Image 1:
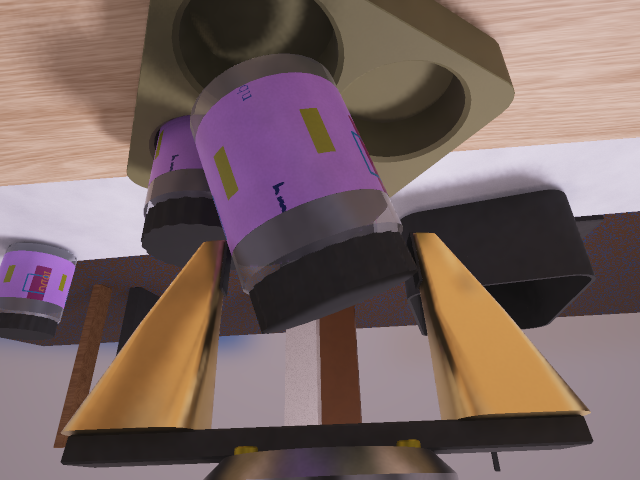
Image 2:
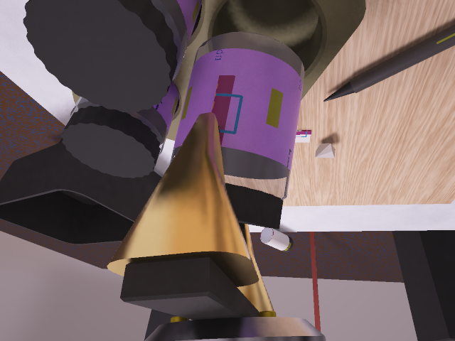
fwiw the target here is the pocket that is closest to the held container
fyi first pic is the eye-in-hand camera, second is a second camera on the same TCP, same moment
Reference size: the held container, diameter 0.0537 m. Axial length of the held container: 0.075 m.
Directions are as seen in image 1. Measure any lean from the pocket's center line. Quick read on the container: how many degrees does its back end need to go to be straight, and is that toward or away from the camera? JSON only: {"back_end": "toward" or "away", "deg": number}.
{"back_end": "toward", "deg": 5}
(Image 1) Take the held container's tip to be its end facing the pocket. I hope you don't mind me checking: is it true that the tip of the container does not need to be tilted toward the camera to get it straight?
Yes
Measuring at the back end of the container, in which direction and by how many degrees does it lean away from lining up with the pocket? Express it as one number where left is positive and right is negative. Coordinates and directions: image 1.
-21°
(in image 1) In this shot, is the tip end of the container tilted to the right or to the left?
It's tilted to the left.
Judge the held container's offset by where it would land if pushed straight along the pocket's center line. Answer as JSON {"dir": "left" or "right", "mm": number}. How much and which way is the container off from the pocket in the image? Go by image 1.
{"dir": "right", "mm": 2}
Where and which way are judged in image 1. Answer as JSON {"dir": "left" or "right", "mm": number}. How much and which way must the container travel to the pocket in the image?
{"dir": "left", "mm": 2}
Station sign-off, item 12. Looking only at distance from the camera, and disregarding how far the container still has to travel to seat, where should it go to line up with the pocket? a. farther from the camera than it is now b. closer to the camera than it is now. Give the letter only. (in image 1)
b
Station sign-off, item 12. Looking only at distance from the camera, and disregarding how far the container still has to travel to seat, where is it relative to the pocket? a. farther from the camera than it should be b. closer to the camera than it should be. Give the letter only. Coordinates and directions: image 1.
a
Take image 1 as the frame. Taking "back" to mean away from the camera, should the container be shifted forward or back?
forward
